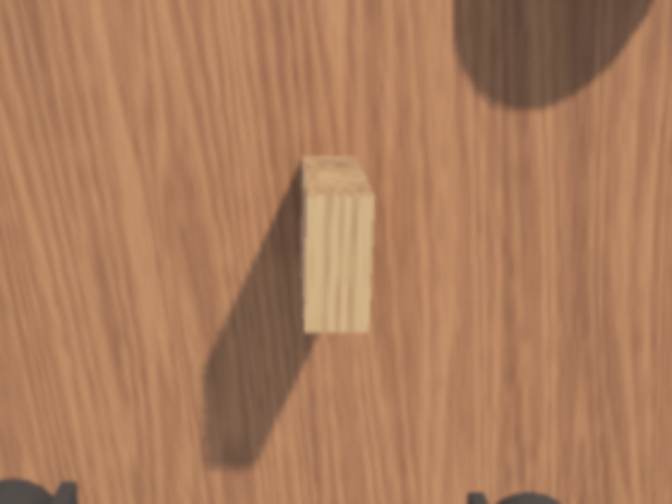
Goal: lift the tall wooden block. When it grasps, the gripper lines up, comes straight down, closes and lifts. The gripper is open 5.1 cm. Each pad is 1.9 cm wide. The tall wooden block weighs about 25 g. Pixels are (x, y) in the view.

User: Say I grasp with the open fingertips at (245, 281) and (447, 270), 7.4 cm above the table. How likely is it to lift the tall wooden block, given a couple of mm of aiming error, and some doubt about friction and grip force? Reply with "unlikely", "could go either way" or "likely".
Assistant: unlikely
